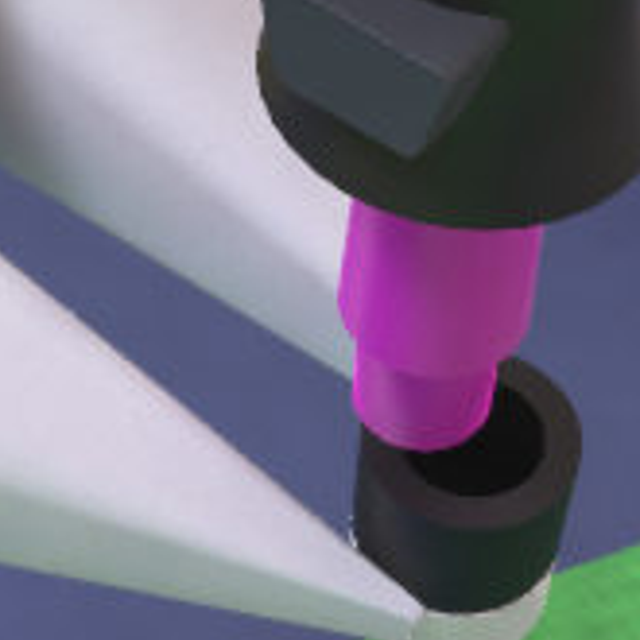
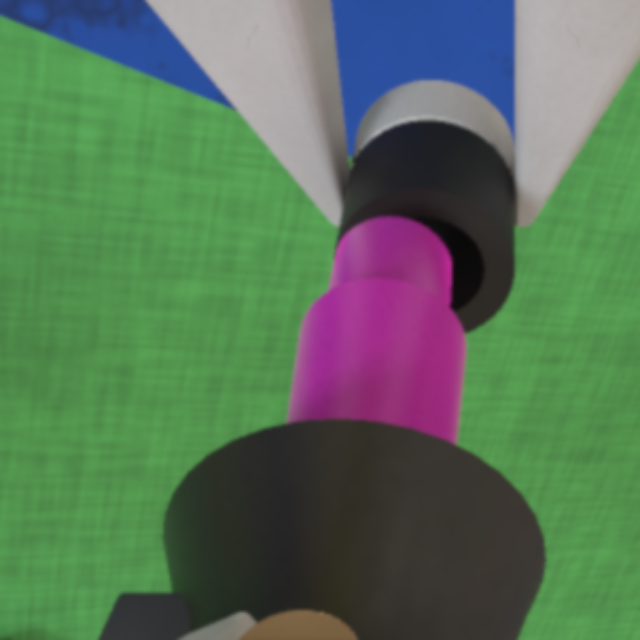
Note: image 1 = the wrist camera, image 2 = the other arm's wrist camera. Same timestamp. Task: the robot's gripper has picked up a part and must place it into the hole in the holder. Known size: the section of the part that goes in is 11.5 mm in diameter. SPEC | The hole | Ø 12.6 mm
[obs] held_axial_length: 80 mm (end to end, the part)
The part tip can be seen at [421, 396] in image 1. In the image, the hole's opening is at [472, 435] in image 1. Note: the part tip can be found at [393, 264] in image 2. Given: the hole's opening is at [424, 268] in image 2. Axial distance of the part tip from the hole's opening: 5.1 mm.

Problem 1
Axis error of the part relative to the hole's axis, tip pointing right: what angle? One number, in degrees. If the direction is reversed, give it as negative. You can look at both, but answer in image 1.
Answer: 0
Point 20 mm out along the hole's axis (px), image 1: [498, 290]
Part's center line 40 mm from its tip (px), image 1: [468, 57]
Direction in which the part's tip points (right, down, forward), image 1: [-0.18, 0.59, 0.79]
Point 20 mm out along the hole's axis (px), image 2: [412, 394]
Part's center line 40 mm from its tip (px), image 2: [354, 573]
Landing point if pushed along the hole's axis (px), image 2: [397, 235]
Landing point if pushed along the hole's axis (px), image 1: [416, 431]
